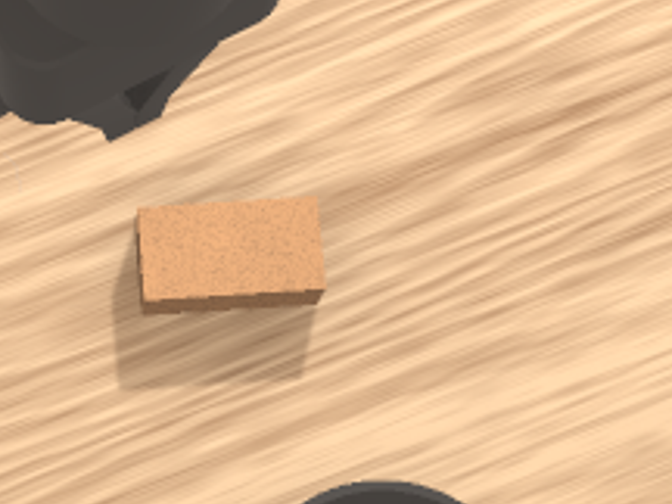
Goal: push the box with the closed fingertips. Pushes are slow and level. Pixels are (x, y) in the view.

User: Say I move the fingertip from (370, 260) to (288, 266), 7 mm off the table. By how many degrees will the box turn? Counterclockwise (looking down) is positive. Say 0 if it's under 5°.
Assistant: 0
